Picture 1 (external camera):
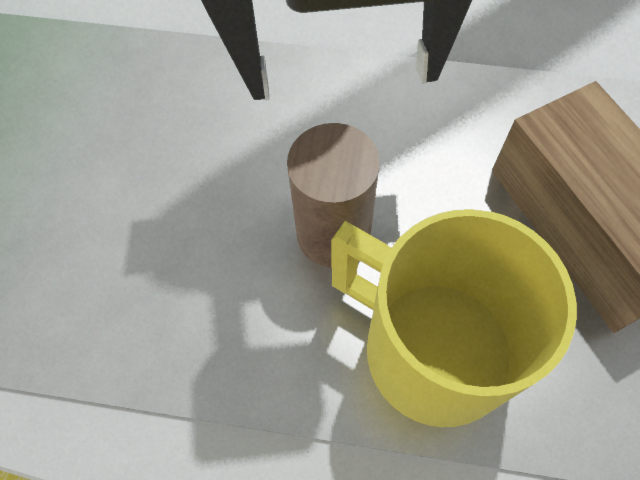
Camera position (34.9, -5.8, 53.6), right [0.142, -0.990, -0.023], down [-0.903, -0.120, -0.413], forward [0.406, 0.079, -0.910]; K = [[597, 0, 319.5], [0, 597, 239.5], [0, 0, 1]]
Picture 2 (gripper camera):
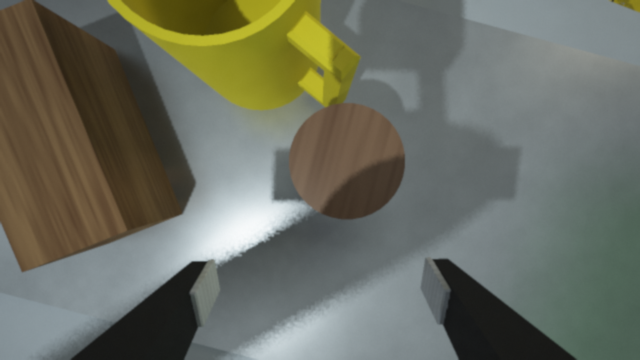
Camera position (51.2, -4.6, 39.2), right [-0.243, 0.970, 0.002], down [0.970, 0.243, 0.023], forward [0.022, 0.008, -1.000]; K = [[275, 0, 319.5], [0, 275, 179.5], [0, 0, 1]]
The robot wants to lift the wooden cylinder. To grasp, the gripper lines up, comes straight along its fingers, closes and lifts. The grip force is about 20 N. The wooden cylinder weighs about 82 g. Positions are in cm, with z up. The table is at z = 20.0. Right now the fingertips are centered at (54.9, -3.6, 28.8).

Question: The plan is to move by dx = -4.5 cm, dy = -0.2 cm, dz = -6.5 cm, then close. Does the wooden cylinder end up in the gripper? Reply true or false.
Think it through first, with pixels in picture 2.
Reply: Open fingertips: (270, 164) and (397, 163)
Their height above the table: 2.2 cm
Way in: clear.
The fingers overlap it by 6.6 cm from their tips.
Width at the pads: 4.4 cm
Once gripped, the pads press on it head-on.
Weight: about 82 g
Center of mass: (339, 164)
The pads can hold that.
Answer: true
